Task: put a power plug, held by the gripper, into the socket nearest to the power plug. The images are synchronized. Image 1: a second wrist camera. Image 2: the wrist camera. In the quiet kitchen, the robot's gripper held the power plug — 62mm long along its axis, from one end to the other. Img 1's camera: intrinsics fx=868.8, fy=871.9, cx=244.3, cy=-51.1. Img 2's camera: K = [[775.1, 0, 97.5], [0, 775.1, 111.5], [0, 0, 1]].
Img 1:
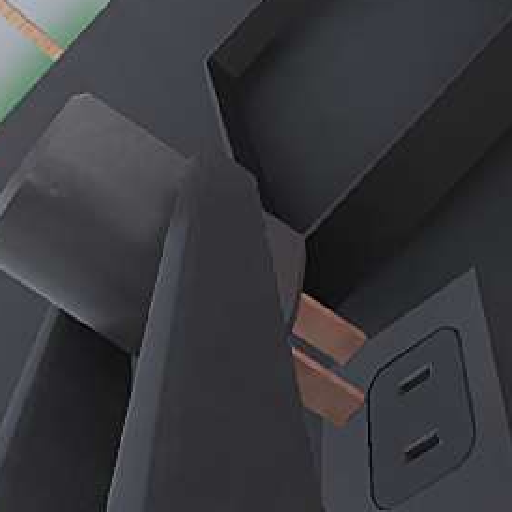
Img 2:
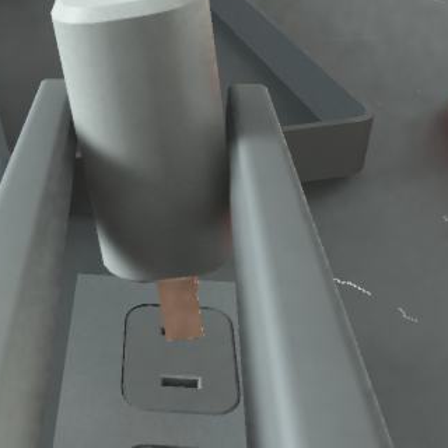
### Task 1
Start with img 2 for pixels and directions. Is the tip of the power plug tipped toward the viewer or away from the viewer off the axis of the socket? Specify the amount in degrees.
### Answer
toward, 4°
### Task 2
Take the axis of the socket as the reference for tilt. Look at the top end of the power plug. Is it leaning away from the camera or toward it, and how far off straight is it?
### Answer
Away from the camera, 4 degrees
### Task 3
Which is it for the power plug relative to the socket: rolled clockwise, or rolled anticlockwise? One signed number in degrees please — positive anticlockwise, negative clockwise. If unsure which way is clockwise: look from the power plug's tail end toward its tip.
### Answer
1
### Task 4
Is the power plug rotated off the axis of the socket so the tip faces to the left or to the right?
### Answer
right
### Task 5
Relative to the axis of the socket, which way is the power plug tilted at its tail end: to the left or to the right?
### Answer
left
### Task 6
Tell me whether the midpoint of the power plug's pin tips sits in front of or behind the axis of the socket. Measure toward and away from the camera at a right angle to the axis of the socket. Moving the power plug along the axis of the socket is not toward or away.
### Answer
in front
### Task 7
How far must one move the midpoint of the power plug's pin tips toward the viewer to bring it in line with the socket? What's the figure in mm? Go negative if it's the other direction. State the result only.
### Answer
-3.7
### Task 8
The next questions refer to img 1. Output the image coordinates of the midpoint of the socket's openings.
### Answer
[416, 412]
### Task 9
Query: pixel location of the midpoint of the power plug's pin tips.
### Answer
[355, 380]
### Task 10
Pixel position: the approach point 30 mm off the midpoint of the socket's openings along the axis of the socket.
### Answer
[285, 302]
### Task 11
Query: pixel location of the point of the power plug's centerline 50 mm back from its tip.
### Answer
[89, 204]
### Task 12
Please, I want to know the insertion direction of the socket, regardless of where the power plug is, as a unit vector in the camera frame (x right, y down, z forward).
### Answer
[0.72, 0.67, 0.18]
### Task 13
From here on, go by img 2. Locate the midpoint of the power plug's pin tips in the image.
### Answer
[183, 313]
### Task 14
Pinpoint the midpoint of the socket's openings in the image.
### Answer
[179, 355]
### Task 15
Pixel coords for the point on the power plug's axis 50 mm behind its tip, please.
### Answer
[139, 52]
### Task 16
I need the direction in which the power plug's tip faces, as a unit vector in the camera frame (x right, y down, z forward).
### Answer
[0.18, 0.90, 0.39]
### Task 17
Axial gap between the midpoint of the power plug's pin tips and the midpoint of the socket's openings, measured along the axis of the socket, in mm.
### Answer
14.2 mm
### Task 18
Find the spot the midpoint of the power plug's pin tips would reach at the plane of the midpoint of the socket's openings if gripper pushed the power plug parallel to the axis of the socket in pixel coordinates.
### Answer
[179, 370]
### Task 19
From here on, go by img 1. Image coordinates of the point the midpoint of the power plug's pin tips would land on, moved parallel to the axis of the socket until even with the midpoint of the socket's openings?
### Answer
[418, 432]
